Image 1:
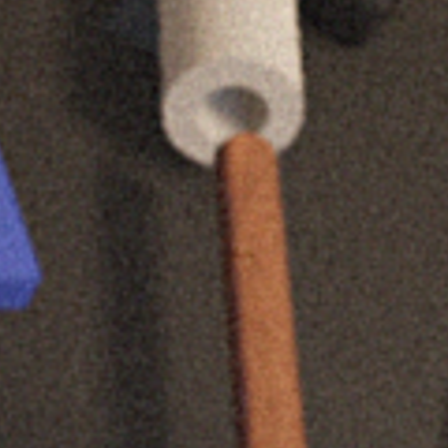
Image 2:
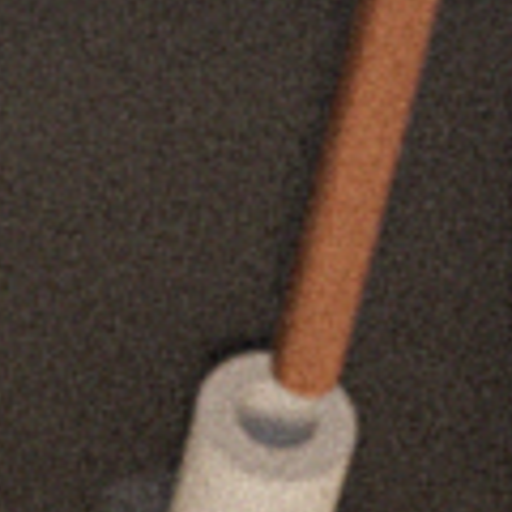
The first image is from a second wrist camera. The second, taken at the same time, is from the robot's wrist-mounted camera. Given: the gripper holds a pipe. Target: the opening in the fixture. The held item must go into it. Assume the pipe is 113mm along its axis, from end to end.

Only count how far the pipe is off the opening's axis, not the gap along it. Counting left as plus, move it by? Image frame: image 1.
1 mm
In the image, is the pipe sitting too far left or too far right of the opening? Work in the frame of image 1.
Right
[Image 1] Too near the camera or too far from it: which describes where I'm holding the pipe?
Too near the camera.
